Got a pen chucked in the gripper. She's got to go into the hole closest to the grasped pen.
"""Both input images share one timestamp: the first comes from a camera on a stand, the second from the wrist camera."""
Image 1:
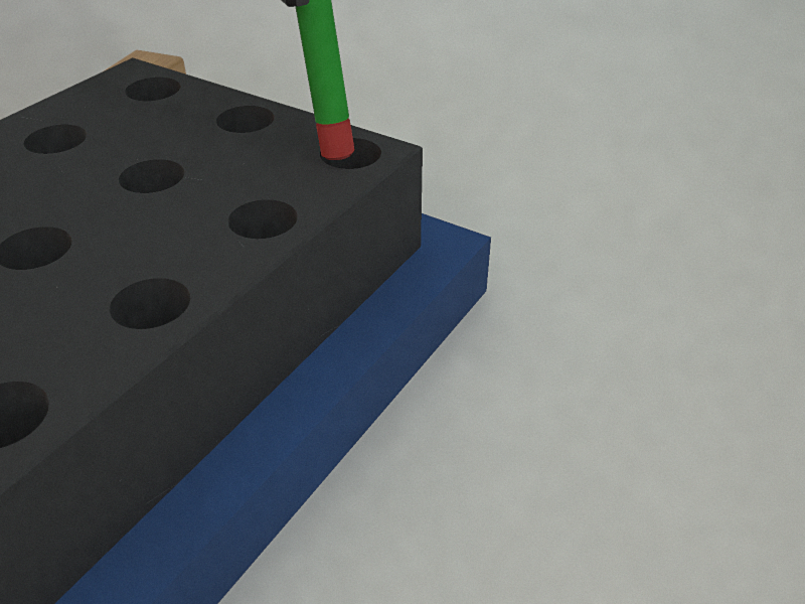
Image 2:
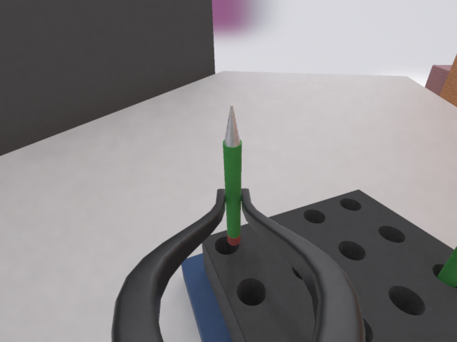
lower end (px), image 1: [338, 155]
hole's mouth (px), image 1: [350, 153]
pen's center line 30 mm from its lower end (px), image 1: [318, 35]
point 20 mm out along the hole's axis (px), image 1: [347, 81]
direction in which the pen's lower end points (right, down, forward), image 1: [0.12, 0.86, 0.50]
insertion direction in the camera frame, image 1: [0.00, 0.76, 0.64]
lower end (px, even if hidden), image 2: [234, 240]
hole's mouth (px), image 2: [226, 245]
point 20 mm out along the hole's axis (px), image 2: [225, 222]
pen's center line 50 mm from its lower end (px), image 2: [233, 188]
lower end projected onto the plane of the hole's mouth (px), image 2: [234, 242]
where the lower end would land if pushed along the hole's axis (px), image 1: [338, 161]
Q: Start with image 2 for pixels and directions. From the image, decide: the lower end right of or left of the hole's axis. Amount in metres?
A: right, 0.005 m
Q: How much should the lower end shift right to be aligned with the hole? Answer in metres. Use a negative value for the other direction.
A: -0.005
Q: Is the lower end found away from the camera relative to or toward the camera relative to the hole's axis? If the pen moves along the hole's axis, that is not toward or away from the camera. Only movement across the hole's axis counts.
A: away
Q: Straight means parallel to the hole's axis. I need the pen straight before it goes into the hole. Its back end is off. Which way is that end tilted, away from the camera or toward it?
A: Toward the camera.
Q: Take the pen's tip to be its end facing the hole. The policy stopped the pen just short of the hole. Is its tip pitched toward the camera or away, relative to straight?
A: Its tip is pitched away from the camera.
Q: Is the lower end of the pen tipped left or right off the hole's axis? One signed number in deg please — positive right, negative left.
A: 0
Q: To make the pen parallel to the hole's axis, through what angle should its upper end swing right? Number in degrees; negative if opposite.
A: 0
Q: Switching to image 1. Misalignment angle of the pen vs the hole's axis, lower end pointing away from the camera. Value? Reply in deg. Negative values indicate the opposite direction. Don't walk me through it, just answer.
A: -10
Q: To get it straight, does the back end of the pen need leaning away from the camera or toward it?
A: Toward the camera
